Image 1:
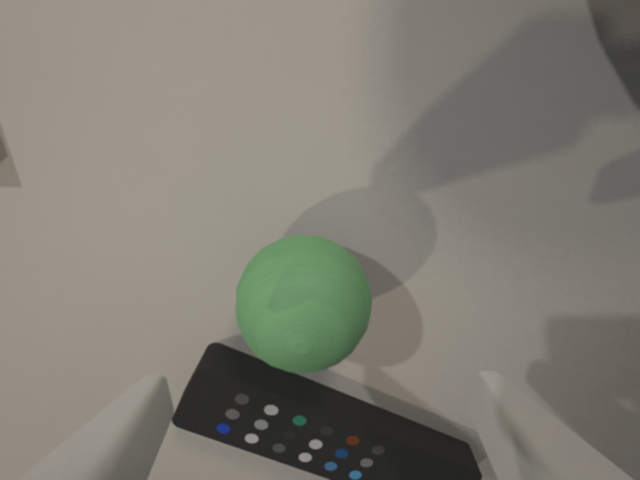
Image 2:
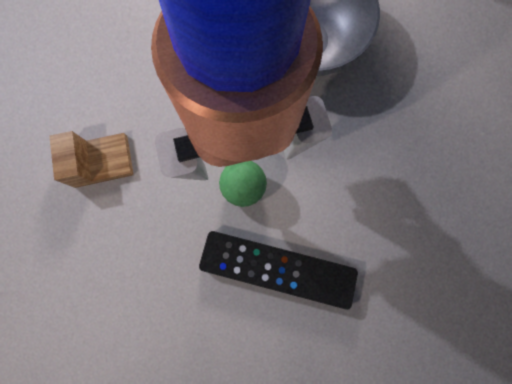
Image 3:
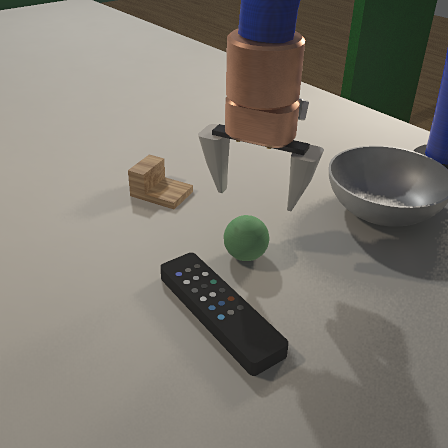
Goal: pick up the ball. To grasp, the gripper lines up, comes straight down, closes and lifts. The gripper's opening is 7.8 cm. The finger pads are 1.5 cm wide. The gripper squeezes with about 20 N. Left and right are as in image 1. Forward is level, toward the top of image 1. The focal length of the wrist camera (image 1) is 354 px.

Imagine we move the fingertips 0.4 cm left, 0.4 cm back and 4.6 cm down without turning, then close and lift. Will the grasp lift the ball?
Yes

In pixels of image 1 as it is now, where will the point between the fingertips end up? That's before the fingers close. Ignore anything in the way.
[310, 301]

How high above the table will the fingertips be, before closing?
3.2 cm

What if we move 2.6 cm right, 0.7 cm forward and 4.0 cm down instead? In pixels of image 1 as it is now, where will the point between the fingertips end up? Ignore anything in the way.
[393, 286]

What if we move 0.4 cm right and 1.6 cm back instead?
[337, 435]

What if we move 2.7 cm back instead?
[320, 459]

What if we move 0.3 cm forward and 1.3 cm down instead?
[320, 348]

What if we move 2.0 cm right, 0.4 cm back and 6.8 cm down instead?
[364, 274]

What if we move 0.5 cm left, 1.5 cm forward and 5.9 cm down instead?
[307, 242]

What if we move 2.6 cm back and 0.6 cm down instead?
[320, 438]
